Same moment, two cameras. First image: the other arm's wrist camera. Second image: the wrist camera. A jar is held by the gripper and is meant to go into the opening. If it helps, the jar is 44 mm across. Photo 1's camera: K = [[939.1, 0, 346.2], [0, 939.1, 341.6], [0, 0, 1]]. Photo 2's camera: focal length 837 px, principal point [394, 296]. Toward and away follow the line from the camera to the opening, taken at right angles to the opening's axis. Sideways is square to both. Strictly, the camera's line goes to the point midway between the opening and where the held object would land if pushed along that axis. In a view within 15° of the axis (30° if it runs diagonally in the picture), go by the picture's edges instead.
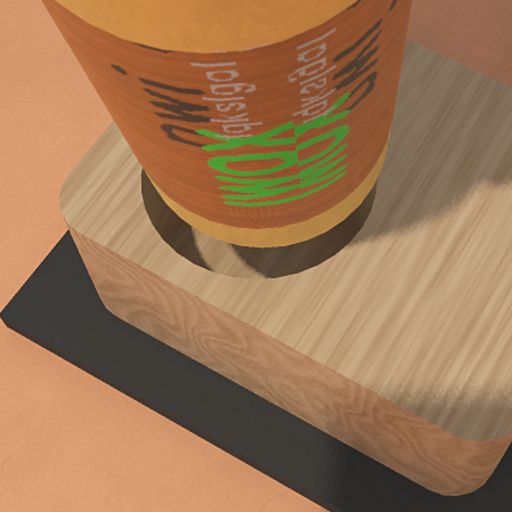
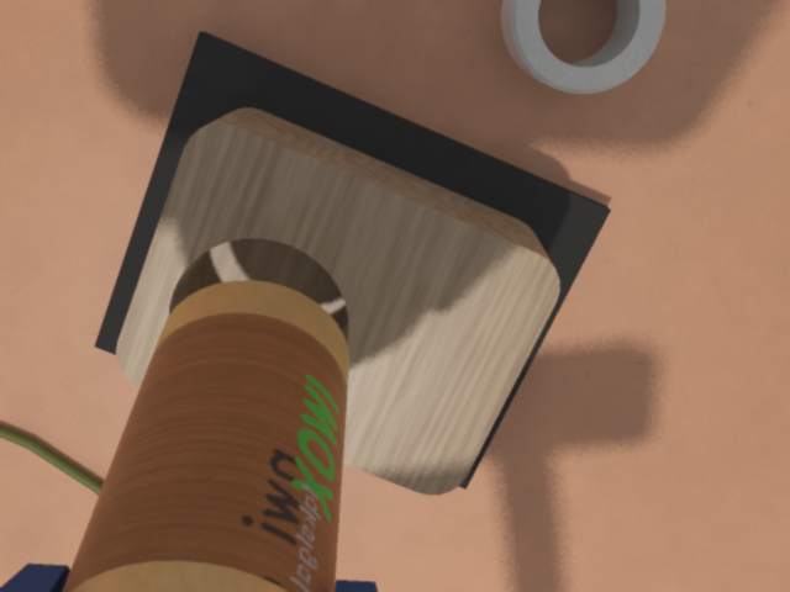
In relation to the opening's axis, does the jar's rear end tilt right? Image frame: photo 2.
Yes
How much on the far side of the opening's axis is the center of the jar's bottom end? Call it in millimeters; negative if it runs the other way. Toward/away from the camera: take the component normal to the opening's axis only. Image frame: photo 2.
0.0
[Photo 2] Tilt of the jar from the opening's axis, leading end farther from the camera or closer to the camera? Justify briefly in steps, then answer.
If it were straight, the jar would be seen about 25° from end-on
It's seen about 39° from end-on
Its rear end leans 39 - 25 = 14° farther from the camera, so its leading end points closer to the camera
So: Closer
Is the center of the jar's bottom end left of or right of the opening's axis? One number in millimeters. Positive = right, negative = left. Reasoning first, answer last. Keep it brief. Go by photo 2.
Leading end at [256, 353], opening at [258, 325]
Gap along the axis ≈ 15.9 mm
Pushed straight in, it lands at [266, 329]
Its miss has a component of 9.0 px right
Scale that way ≈ 3.99 px/mm
Offset = 9.0 / 3.99 = 2.3 mm
So: 2.3
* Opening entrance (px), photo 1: [259, 175]
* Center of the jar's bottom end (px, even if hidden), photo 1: [265, 129]
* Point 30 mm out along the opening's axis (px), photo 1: [249, 70]
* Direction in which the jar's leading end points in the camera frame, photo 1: [-0.01, 0.15, 0.99]
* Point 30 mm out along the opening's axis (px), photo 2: [235, 373]
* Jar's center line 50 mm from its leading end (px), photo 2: [220, 520]
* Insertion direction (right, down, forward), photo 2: [0.01, -0.32, 0.95]
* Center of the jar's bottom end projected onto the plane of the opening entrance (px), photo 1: [269, 180]
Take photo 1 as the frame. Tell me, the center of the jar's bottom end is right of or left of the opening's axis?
Right
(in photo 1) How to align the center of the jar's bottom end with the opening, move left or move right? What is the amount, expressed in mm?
Left, 1.7 mm
